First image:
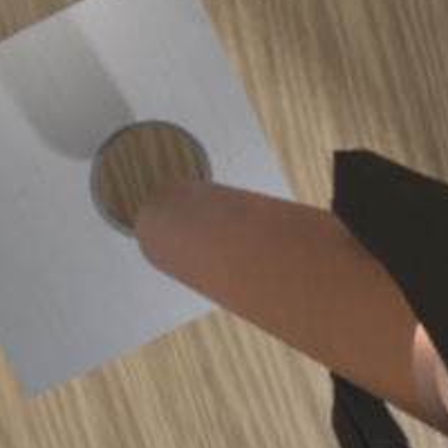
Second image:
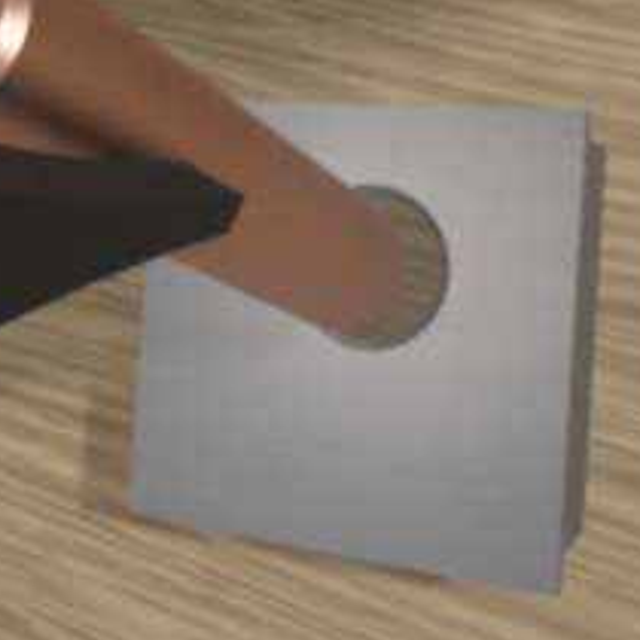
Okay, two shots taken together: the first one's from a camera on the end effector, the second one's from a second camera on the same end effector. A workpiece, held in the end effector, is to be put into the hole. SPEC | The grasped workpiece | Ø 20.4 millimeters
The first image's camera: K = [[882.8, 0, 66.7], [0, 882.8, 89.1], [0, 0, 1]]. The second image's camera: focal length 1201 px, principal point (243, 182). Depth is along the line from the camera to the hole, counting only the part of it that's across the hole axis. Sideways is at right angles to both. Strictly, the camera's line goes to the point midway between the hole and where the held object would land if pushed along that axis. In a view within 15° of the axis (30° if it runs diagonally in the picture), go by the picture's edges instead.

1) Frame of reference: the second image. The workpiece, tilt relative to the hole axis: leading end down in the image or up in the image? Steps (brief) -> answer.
Leading end at (343, 265)
50 mm back along its center line: (176, 166)
If it were straight, that would be at (182, 268)
The difference has a component of 102.7 px up in the image
At about 8.64 px/mm, that's 102.7 / 8.64 = 11.9 mm
Its back end leans asin(11.9 / 50) = 14° that way, so its leading end points down in the image
So: down
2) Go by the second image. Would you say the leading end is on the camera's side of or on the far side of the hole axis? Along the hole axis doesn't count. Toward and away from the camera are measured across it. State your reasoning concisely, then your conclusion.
The second image: leading end at (343, 265), hole at (369, 267)
The first image: leading end at (180, 225), hole at (151, 181)
Let g be the gap along the axis, d the offset away from the second image's camera, and s the offset downward in the second image
s ≈ -0.5 mm
In the second image it looks 3.9 mm out along the axis: 0.35 g + 0.94 d = 3.9
In the first image it looks 10.8 mm out along the axis: 0.28 g - 0.96 d + 0.05 s = 10.8
Solving: g = 23.2 mm, d = -4.5 mm
So: camera's side
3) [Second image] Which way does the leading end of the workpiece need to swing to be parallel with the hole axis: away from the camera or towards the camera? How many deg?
away, 1 degree
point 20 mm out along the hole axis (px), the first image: (165, 205)
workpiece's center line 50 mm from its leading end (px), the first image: (301, 273)
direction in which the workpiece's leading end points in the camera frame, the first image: [-0.23, 0.01, 0.97]
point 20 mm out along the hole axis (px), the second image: (324, 268)
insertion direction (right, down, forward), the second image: [0.44, 0.05, 0.89]
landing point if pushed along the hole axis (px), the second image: (393, 264)
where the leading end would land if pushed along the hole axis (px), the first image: (163, 195)
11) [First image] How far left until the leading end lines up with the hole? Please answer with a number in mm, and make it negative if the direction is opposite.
0.7
